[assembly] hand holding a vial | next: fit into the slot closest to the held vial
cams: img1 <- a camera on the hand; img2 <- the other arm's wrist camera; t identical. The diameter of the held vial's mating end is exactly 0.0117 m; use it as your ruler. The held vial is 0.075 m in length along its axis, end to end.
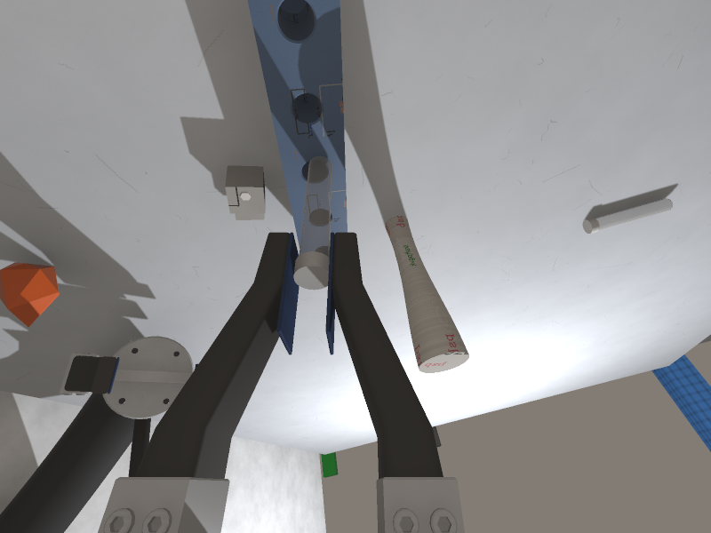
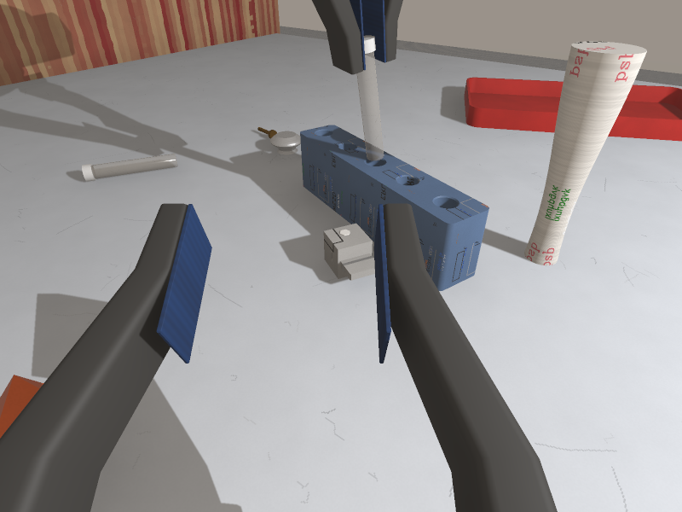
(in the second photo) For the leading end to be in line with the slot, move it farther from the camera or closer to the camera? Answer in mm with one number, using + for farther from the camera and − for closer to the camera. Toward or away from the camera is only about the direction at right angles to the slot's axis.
-5.5

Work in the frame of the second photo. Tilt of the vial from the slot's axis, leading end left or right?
Right

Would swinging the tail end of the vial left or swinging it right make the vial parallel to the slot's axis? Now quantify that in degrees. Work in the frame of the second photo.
8.1° right

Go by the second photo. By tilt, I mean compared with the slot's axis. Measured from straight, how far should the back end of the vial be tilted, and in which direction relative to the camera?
2.1°, away from the camera

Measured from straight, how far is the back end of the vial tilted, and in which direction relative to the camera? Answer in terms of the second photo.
2.1°, toward the camera

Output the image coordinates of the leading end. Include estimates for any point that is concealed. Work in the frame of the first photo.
(320, 165)

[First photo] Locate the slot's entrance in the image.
(314, 172)

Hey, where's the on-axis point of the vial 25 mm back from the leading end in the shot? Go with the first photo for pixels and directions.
(318, 194)

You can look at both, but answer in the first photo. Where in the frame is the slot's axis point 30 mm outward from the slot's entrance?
(320, 210)

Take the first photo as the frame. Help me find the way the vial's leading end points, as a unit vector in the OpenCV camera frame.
[-0.03, -0.76, 0.65]

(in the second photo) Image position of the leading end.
(375, 157)

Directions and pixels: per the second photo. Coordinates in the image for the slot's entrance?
(375, 161)

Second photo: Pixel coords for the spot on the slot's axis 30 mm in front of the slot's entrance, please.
(377, 117)

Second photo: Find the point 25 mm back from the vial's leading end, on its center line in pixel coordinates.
(371, 121)

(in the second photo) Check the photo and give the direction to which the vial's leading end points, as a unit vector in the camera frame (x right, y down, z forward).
[0.15, 0.80, 0.59]

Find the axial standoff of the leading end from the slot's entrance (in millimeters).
0.9

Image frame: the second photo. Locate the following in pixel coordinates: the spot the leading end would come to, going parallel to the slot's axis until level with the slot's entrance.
(375, 158)

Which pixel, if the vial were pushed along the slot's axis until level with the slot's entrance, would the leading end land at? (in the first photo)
(320, 164)

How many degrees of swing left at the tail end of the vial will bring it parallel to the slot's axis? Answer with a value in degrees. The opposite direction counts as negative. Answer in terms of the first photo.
-7.6

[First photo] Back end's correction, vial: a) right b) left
a
